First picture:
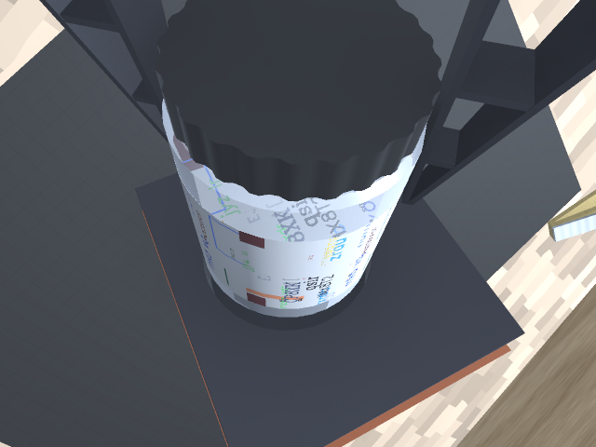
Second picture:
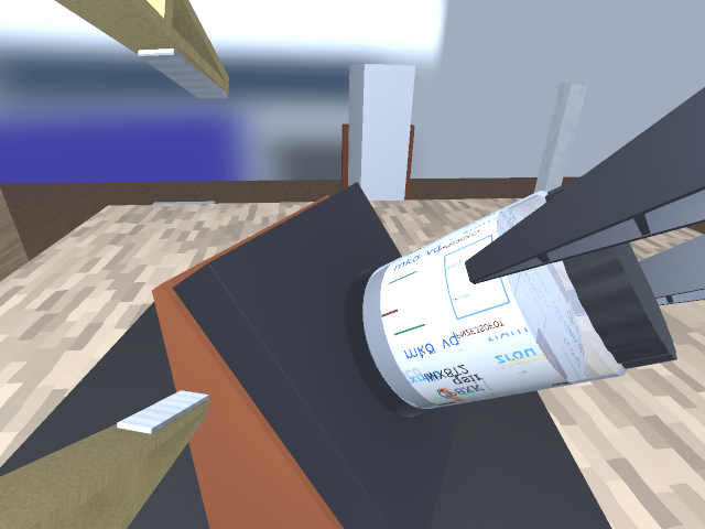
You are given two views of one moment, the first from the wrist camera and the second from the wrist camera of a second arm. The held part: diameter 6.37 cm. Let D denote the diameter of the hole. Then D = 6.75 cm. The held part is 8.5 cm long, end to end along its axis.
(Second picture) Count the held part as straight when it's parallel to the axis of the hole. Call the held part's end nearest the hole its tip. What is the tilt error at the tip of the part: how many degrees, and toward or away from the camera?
4° away from the camera
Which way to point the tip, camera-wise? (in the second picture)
Toward the camera.
